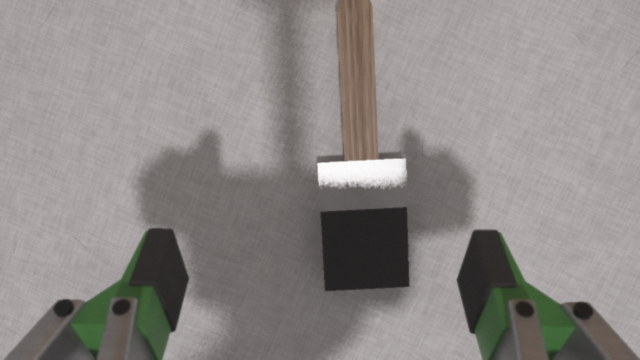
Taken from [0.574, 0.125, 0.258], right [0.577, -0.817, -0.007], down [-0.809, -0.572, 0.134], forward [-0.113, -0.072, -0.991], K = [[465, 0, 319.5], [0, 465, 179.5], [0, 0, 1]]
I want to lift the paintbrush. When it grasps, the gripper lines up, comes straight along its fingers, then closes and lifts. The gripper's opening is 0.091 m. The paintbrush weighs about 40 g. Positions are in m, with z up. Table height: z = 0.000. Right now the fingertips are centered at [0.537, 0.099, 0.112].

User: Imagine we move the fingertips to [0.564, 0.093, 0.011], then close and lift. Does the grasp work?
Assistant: Yes.

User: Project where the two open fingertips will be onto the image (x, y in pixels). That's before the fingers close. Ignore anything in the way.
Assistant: [275, 165] and [446, 166]

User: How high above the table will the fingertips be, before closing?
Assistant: 0.011 m

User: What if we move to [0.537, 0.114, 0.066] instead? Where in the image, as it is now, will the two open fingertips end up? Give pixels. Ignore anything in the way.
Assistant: [185, 202] and [402, 203]

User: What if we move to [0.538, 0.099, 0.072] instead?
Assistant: [211, 225] and [434, 226]

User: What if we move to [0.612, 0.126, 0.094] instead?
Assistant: [251, 22] and [519, 23]
